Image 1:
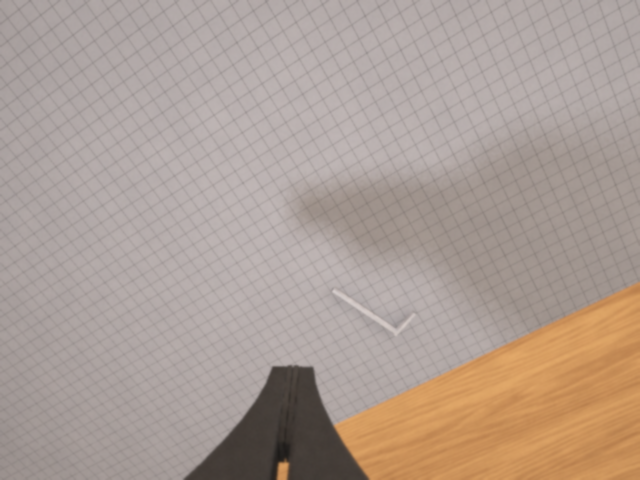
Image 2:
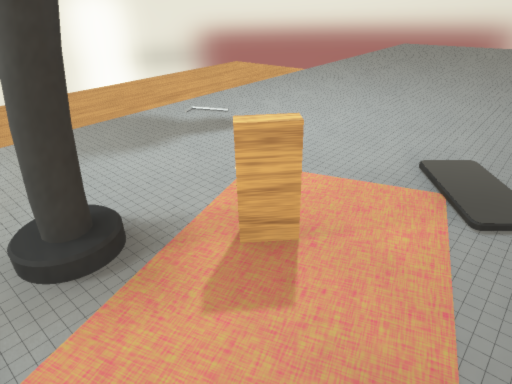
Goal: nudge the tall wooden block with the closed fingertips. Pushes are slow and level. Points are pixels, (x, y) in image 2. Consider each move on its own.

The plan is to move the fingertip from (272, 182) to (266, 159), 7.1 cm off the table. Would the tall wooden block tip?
Yes.

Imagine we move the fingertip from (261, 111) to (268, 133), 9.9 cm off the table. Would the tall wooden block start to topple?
Yes
